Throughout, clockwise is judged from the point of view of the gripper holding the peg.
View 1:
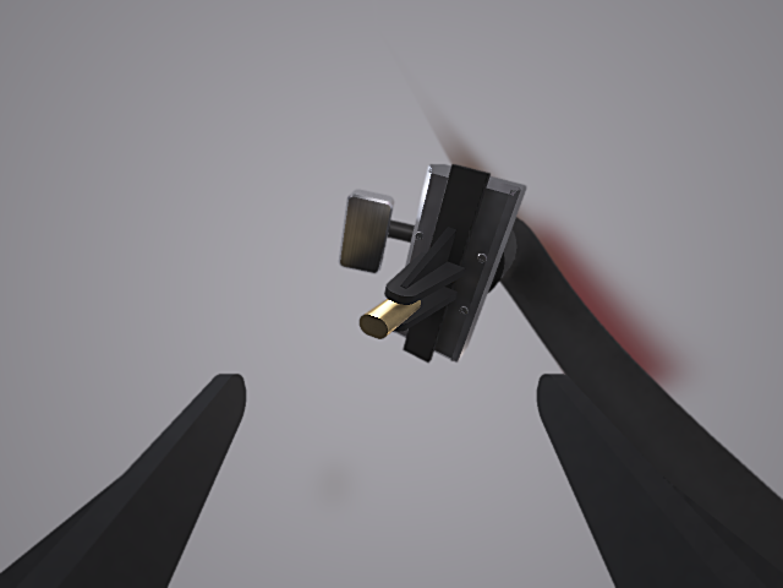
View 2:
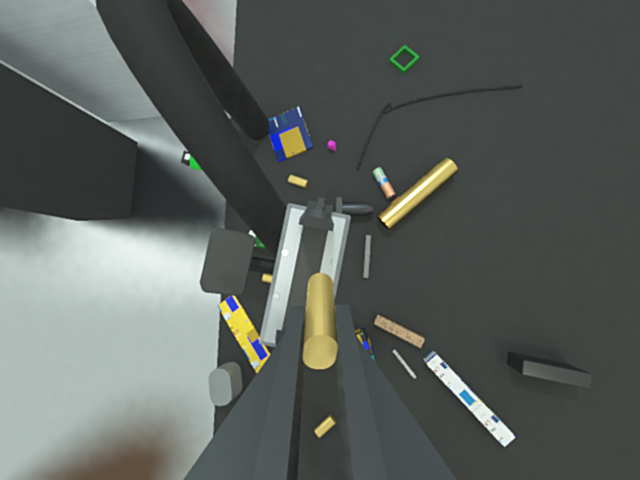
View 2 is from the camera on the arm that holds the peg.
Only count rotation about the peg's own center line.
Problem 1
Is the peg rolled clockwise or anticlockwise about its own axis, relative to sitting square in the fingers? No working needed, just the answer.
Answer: clockwise
